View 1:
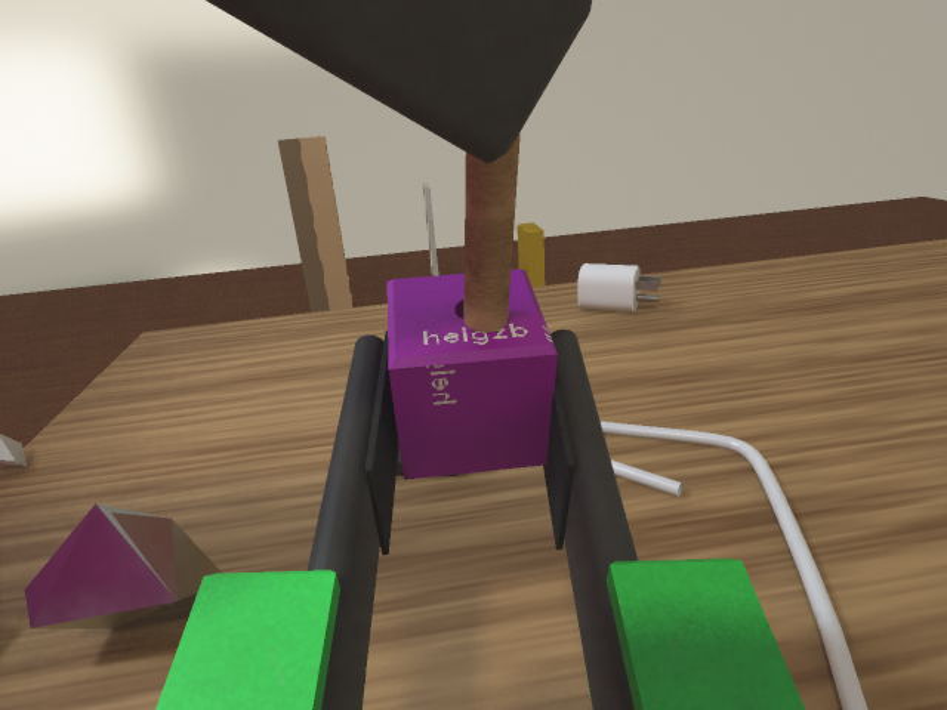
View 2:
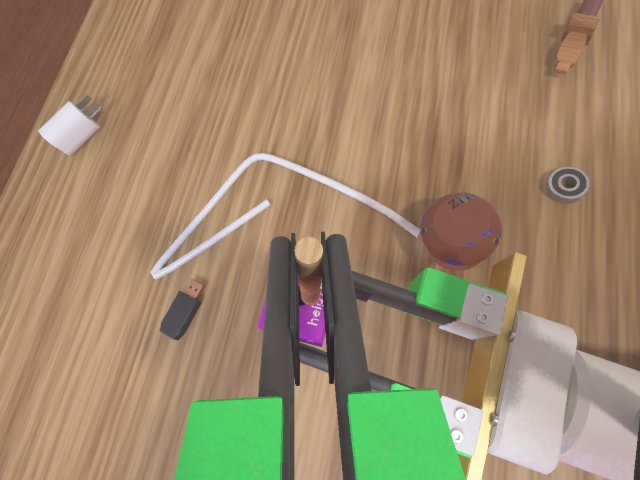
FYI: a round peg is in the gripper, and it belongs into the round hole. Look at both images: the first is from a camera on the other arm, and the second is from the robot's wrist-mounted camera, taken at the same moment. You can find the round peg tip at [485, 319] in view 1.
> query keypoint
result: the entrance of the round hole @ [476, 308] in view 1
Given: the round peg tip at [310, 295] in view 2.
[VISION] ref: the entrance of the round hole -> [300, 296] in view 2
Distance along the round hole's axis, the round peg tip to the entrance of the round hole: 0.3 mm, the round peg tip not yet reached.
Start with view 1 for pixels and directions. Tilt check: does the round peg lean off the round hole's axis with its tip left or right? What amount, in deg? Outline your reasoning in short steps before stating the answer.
Tip at [485, 319]
20 mm back along its center line: [490, 210]
If it were straight, that would be at [485, 211]
The difference has a component of 4.6 px right
At about 6.57 px/mm, that's 4.6 / 6.57 = 0.7 mm
Its rear end leans asin(0.7 / 20) = 2° that way, so its tip points left
Final answer: left, 2°
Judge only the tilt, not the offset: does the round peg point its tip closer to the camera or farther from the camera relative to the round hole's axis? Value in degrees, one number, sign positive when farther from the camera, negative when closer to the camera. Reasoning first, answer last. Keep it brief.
Tip at [485, 319]
20 mm back along its center line: [490, 210]
If it were straight, that would be at [485, 211]
The difference has a component of 0.9 px farther from the camera
At about 2.84 px/mm, that's 0.9 / 2.84 = 0.3 mm
Its rear end leans asin(0.3 / 20) = 1° that way, so its tip points closer to the camera
Final answer: -1
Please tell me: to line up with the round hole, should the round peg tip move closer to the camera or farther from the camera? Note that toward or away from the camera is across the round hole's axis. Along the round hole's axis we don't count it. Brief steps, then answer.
Tip at [485, 319], round hole at [476, 308]
Gap along the axis ≈ 0.3 mm
Pushed straight in, it lands at [485, 321]
Its miss has a component of 12.2 px closer to the camera
Scale that way ≈ 3.22 px/mm
Offset = 12.2 / 3.22 = 3.8 mm
Final answer: farther
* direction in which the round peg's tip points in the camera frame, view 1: [-0.01, 0.79, 0.62]
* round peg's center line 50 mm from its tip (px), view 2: [309, 258]
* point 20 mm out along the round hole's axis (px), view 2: [298, 286]
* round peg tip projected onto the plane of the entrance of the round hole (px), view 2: [310, 295]
